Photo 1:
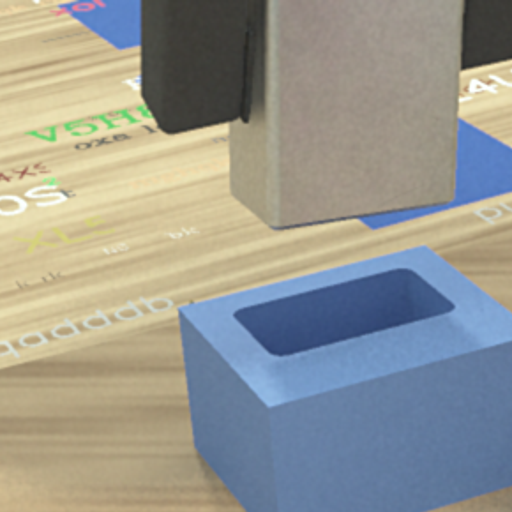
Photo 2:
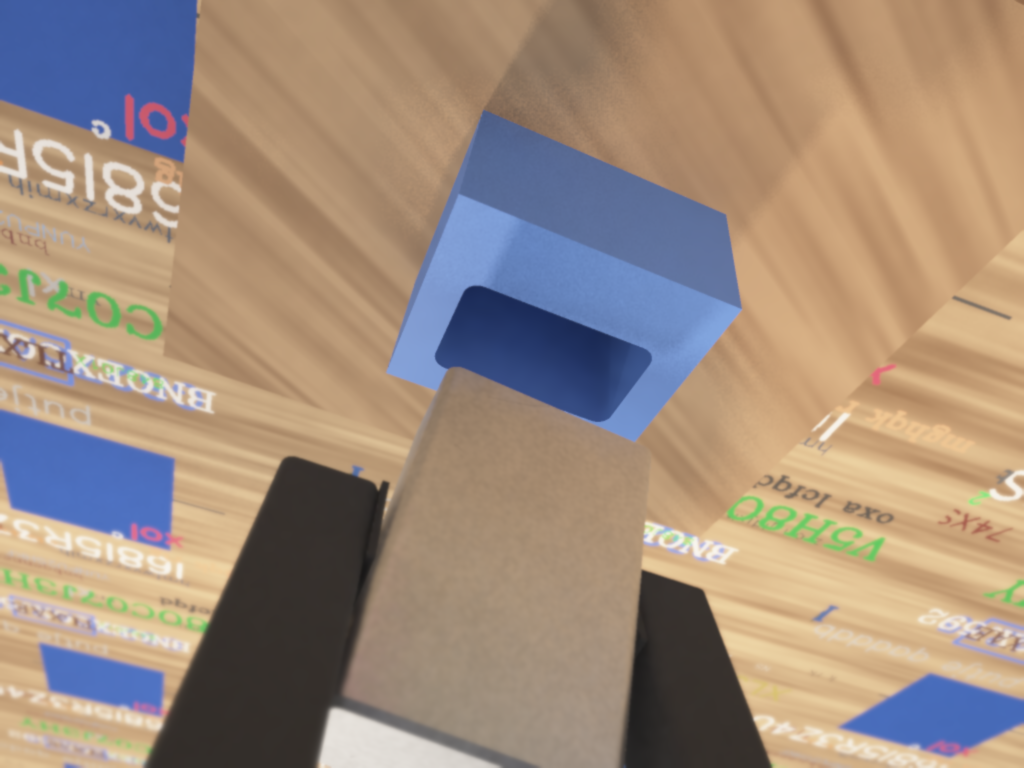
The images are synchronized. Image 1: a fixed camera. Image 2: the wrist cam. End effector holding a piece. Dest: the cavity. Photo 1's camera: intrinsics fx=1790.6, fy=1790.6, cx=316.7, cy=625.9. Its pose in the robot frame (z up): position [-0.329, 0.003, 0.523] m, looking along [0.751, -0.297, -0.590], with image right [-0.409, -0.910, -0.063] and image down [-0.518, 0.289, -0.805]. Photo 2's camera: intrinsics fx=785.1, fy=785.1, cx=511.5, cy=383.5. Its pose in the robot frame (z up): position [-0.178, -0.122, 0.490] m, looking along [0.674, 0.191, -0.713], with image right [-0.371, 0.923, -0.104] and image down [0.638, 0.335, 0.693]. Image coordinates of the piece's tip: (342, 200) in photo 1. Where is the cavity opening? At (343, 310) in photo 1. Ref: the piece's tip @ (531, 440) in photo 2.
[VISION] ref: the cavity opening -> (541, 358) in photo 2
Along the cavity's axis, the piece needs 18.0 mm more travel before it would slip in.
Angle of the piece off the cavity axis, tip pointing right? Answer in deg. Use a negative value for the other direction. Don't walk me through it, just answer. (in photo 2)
+5
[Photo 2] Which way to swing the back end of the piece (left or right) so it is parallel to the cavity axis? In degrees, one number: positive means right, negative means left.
+5
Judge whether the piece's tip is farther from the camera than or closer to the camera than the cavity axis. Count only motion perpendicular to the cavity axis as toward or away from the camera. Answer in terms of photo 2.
Closer
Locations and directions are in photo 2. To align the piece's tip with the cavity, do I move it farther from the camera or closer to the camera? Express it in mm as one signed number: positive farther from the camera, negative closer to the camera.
+1
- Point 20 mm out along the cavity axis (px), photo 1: (336, 186)
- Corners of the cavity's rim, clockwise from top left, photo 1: (228, 311), (407, 265), (460, 309), (274, 359)
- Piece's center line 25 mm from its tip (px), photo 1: (343, 26)
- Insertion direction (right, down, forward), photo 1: [0.06, 0.81, 0.59]
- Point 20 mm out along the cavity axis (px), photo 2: (530, 455)
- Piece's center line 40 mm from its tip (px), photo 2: (464, 724)
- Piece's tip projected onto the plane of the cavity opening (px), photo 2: (541, 353)
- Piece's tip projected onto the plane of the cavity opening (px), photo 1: (348, 312)
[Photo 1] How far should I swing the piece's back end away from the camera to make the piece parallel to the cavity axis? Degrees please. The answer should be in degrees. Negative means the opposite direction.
-3
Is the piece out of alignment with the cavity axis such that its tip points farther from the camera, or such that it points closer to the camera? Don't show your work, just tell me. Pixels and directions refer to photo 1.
Closer
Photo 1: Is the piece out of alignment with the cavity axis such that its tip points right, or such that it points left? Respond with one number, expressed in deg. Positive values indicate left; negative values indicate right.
+4
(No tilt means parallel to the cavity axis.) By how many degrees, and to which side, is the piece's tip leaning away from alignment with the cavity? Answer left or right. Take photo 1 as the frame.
4 degrees, left
